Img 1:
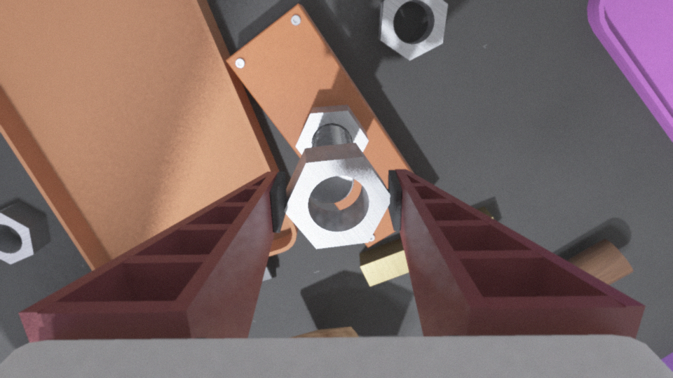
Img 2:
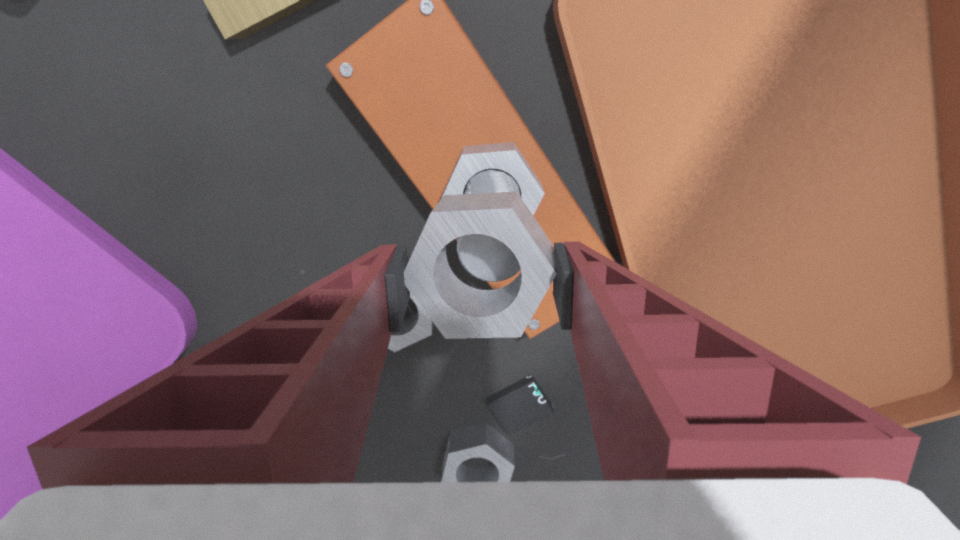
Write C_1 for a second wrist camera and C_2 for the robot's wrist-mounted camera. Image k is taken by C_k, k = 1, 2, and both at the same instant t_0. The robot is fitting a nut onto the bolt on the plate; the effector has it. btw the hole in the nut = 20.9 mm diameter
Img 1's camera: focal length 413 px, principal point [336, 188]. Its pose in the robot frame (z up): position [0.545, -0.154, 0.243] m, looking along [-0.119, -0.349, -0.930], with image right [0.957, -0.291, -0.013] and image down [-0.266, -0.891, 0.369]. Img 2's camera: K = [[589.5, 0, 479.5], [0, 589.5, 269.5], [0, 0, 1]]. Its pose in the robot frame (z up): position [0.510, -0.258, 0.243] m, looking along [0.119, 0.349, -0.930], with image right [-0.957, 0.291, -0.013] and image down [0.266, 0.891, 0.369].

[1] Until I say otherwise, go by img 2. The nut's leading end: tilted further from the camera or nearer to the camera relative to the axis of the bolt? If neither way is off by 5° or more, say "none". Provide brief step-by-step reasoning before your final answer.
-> Leading end at [485, 253]
10 mm back along its center line: [480, 266]
If it were straight, that would be at [485, 267]
The difference has a component of 0.7 px nearer to the camera
At about 3.8 px/mm, that's 0.7 / 3.8 = 0.2 mm
Its rear end leans asin(0.2 / 10) = 1° that way, so its leading end points further from the camera
Answer: none
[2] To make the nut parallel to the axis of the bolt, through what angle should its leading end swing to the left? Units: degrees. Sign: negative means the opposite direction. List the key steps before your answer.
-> Leading end at [485, 253]
10 mm back along its center line: [480, 266]
If it were straight, that would be at [485, 267]
The difference has a component of 4.4 px to the left
At about 4.07 px/mm, that's 4.4 / 4.07 = 1.1 mm
Its rear end leans asin(1.1 / 10) = 6° that way, so its leading end points to the right
Answer: +6
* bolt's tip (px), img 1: [328, 181]
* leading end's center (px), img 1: [334, 185]
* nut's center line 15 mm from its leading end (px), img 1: [338, 202]
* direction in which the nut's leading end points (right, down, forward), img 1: [-0.10, -0.38, 0.92]
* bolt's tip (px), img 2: [493, 249]
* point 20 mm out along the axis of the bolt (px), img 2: [494, 278]
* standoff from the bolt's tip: 3.7 mm
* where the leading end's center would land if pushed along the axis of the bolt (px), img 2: [485, 248]
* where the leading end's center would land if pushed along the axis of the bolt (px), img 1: [334, 182]
